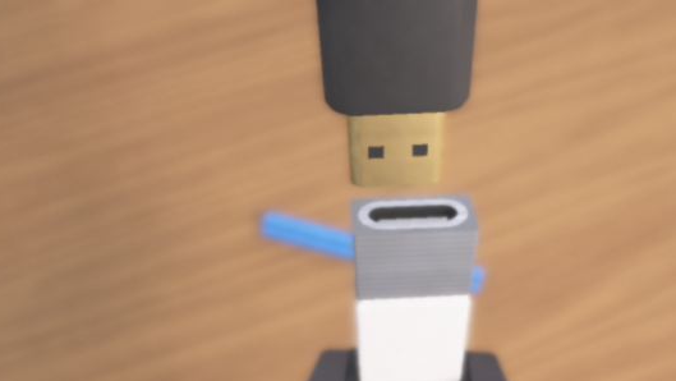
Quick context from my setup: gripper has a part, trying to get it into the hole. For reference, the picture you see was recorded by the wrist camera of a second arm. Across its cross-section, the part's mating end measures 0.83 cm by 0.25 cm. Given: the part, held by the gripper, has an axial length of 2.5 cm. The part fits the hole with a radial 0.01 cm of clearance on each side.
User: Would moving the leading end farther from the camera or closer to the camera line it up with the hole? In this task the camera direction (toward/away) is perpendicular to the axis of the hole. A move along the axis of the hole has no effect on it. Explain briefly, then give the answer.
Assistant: Leading end at (396,181), hole at (413,214)
Gap along the axis ≈ 4.2 mm
Pushed straight in, it lands at (396,221)
Its miss has a component of 7.5 px closer to the camera
Scale that way ≈ 6.13 px/mm
Offset = 7.5 / 6.13 = 1.2 mm
Answer: farther

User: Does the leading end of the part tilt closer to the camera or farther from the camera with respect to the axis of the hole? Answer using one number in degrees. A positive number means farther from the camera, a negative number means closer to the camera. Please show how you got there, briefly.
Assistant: If it were straight, the part would be seen about 59° from end-on
It's seen about 63° from end-on
Its rear end leans 63 - 59 = 4° farther from the camera, so its leading end points closer to the camera
Answer: -4

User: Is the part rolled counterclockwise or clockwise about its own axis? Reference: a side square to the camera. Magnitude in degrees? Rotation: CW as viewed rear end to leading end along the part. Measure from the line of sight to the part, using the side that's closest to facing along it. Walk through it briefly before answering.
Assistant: Across its leading end, its midline runs from (350,183) to (442,178)
Square to the camera, that would run from (350,181) to (442,181)
So it's rolled about 6° counterclockwise
Answer: 6° counterclockwise

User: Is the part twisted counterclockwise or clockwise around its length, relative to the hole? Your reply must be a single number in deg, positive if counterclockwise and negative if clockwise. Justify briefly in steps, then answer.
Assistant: Across its leading end, its midline runs from (350,183) to (442,178)
Matched to the hole, that would run from (350,183) to (442,179)
So it's rolled about 1° counterclockwise
Answer: 1

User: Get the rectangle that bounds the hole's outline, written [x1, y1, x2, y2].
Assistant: [368, 204, 457, 223]

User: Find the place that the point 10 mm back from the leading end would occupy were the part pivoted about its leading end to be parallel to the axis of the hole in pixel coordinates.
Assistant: (397,63)
